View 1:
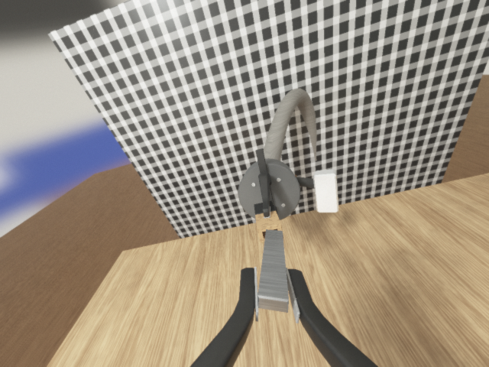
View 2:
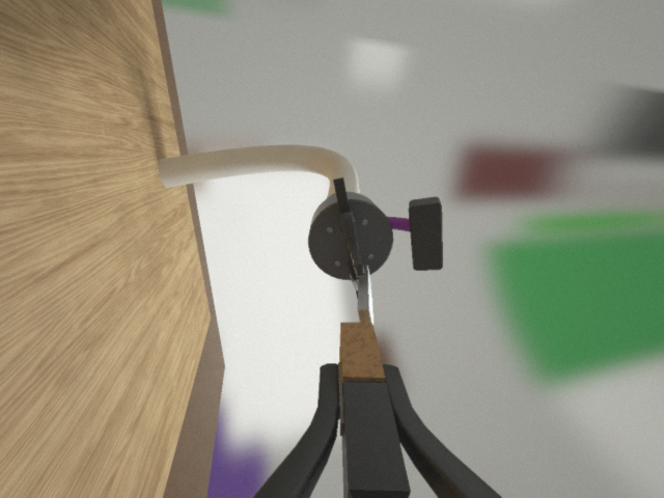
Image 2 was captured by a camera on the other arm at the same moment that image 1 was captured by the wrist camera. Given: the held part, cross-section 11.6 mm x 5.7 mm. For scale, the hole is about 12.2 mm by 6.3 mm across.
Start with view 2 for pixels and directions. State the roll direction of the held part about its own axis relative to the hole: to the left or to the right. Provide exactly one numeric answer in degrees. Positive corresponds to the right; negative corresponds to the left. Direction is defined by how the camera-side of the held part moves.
-13
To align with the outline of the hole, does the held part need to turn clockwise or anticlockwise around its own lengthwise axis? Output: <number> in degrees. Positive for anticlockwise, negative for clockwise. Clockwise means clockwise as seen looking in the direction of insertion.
13
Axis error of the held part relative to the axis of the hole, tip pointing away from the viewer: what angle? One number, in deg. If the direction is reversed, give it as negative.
-9
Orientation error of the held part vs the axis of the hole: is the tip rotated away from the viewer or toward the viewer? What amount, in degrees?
9° toward
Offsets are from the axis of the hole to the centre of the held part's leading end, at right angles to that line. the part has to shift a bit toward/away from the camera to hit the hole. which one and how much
away, 1.2 mm
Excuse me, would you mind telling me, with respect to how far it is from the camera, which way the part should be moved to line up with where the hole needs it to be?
Farther from the camera
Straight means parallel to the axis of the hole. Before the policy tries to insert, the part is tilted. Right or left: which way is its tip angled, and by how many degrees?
Left, 6 degrees
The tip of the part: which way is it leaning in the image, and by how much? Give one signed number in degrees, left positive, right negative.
6°
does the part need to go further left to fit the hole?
yes
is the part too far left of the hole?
no
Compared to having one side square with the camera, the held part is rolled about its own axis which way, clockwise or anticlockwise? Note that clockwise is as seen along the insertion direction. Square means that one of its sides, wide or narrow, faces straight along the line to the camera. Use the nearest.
clockwise
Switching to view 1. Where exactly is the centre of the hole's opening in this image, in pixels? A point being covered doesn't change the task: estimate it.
(270, 233)
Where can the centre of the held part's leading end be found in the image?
(274, 233)
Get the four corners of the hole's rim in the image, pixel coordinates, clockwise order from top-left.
(262, 231), (277, 228), (279, 235), (263, 238)
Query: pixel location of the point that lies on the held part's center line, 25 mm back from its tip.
(273, 251)
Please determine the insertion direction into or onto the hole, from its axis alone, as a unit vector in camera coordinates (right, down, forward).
[0.02, -0.28, 0.96]
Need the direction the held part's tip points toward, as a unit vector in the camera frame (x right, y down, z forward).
[0.18, -0.19, 0.96]
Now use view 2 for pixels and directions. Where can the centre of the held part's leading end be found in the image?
(365, 320)
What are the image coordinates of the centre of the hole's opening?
(355, 339)
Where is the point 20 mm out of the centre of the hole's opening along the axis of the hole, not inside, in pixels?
(351, 310)
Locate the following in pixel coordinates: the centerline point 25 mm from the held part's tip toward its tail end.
(365, 296)
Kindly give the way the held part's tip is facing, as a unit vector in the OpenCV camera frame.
[-0.14, 0.29, -0.95]
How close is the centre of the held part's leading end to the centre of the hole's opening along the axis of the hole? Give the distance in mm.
9.4 mm
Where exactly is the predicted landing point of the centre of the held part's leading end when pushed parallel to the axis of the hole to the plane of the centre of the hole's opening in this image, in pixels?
(368, 335)
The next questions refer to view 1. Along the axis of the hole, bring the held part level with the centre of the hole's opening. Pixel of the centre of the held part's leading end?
(272, 227)
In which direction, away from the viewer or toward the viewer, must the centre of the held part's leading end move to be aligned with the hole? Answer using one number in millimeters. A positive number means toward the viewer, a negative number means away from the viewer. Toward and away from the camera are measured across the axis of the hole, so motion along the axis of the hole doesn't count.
-5.2
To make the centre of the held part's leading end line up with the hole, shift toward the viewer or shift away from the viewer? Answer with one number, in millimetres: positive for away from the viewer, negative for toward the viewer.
5.2
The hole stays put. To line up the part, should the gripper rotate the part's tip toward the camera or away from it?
Rotate the tip 8° toward the camera.
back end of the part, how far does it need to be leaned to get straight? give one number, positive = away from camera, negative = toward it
+8°
